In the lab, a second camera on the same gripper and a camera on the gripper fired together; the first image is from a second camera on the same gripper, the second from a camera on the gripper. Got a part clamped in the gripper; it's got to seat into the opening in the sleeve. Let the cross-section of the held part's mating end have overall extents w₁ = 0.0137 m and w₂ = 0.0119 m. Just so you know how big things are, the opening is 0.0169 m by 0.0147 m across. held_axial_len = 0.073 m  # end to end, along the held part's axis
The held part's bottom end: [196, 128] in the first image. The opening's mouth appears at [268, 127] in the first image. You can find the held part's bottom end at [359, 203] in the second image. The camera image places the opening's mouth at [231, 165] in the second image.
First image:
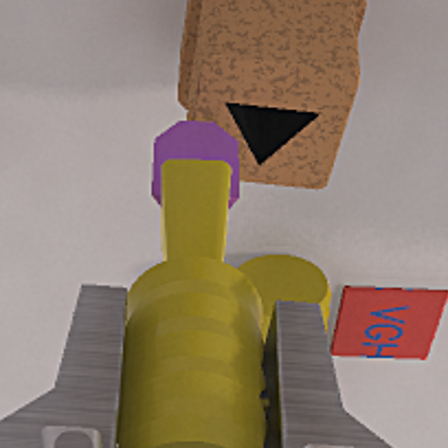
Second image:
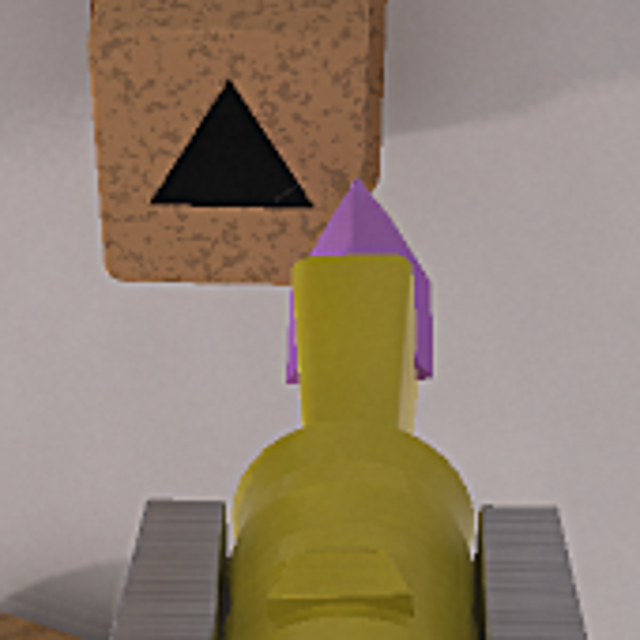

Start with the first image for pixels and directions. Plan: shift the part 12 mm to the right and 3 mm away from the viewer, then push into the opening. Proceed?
Not yet. Tilt the part's tail end 5° away from the viewer, pivoting on its tip. Roll it 5° clockwise, as seen from its tail end. Then make that move, and push it straight in.
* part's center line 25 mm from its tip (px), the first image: [194, 232]
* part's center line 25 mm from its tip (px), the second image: [356, 380]
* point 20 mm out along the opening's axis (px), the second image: [220, 284]
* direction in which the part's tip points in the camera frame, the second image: [0.00, -0.75, 0.66]
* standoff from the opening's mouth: 4 mm
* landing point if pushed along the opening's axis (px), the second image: [359, 182]
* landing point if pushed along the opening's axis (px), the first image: [197, 113]
